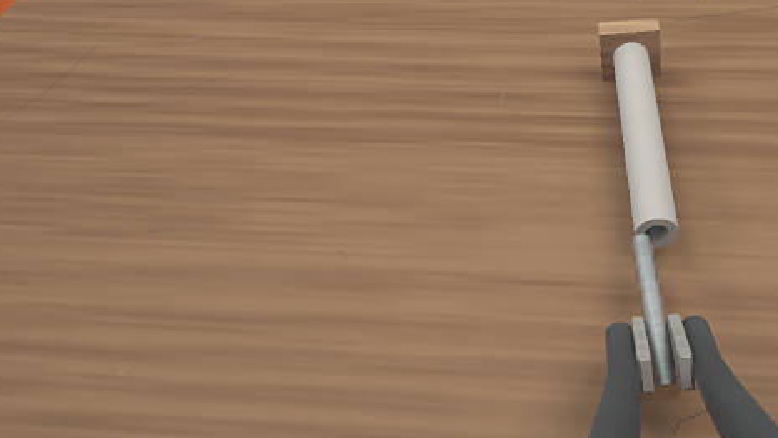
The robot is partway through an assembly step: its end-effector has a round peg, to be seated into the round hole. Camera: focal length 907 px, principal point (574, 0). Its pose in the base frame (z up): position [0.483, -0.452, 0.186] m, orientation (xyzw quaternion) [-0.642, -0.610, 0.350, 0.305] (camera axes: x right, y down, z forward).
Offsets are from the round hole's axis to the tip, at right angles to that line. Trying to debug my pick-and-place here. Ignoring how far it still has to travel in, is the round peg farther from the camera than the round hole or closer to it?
Closer

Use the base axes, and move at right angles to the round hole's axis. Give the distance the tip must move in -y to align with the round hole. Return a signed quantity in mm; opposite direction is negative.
-3.2

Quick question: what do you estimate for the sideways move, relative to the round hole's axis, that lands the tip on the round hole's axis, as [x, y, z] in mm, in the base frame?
[-0.1, 3.2, -0.9]

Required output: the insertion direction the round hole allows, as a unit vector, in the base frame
[-1.00, -0.03, 0.00]

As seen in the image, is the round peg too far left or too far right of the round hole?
Too far left

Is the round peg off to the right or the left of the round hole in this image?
The left

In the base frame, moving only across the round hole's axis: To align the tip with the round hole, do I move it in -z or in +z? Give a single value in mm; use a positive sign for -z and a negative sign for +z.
0.9

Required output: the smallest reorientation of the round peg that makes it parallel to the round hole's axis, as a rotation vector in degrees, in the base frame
[0, 6, -2]

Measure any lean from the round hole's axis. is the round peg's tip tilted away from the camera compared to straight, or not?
yes

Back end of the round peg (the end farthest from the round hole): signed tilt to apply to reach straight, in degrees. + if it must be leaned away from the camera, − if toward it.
5°

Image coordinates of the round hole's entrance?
(657, 233)

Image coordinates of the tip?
(641, 242)

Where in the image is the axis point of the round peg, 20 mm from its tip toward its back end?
(656, 327)

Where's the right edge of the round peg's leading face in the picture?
(651, 240)

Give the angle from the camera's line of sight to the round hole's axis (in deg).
50

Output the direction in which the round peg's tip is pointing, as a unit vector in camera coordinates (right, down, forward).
[-0.06, -0.48, 0.87]

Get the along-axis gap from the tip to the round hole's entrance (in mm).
2.5

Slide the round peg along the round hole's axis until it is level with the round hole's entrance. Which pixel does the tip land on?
(640, 232)

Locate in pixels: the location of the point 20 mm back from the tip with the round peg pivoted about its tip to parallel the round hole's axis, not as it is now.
(653, 334)
